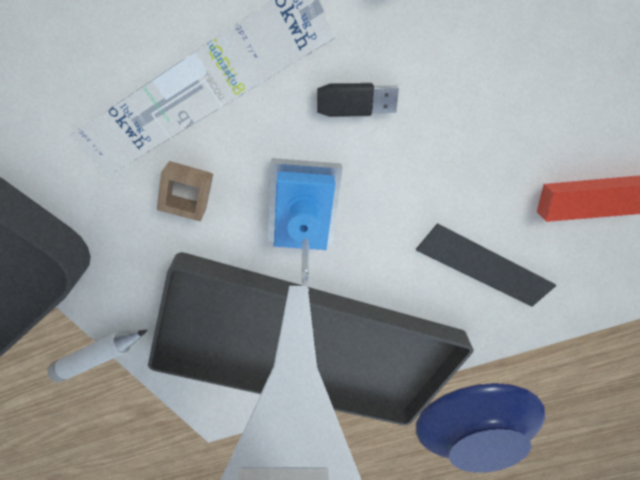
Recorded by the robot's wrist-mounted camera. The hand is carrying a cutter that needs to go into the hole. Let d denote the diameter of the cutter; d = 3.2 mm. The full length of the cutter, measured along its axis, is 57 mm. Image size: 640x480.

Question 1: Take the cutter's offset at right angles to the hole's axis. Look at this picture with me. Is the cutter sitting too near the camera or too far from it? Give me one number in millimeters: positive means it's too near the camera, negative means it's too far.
-2 mm

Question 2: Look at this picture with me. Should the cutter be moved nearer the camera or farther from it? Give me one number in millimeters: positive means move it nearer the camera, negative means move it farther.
+2 mm

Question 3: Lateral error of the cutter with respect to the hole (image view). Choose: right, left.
Right

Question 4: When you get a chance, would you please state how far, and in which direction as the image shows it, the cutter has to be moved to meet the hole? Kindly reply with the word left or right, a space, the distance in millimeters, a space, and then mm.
left 1 mm

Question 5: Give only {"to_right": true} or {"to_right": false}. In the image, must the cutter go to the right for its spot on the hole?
{"to_right": false}
